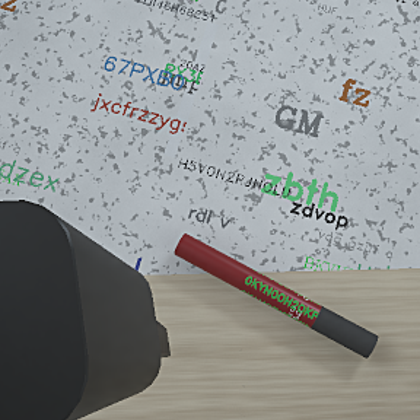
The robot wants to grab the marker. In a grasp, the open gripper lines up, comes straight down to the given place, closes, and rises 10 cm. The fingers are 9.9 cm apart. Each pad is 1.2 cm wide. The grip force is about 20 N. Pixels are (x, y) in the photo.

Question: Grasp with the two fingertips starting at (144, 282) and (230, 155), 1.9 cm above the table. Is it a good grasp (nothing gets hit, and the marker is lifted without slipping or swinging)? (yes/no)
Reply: no
